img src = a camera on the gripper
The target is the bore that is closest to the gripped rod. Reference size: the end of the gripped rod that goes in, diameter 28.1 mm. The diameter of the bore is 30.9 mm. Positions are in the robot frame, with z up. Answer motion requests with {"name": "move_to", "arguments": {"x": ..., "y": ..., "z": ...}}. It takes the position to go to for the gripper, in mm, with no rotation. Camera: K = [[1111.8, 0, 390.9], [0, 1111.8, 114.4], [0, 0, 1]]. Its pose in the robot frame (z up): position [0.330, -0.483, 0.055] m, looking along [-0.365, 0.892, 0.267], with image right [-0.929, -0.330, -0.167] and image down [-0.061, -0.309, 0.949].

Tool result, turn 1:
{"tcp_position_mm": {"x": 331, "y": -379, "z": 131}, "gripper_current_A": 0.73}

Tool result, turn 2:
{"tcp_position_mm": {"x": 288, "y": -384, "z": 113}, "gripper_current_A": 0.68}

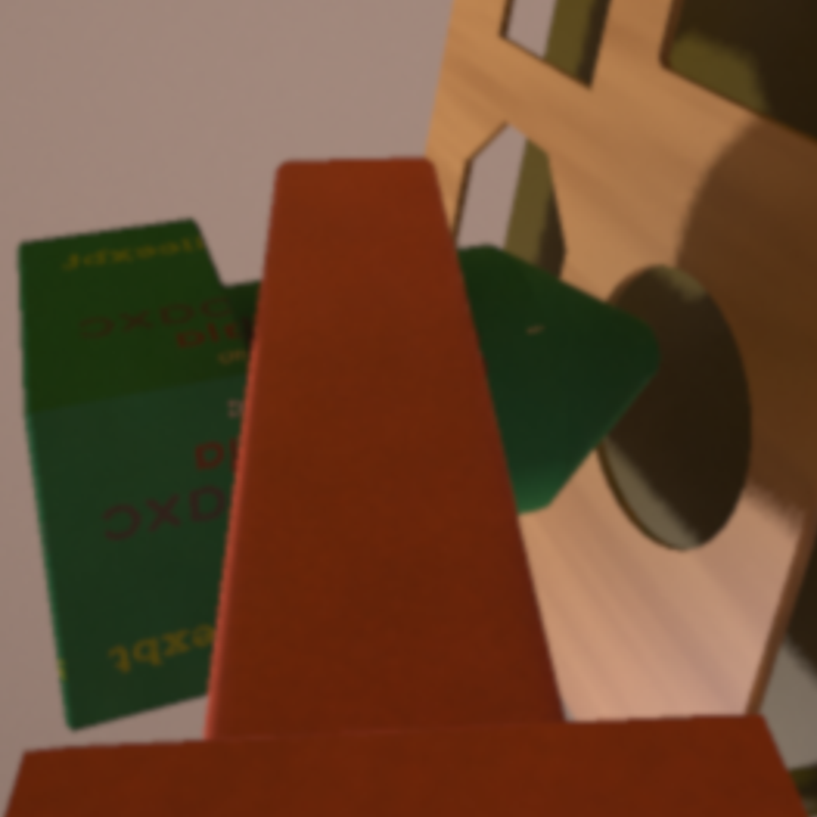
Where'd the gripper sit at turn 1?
{"x": 331, "y": -379, "z": 131}

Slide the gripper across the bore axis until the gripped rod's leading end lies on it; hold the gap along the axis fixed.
{"name": "move_to", "arguments": {"x": 288, "y": -386, "z": 119}}
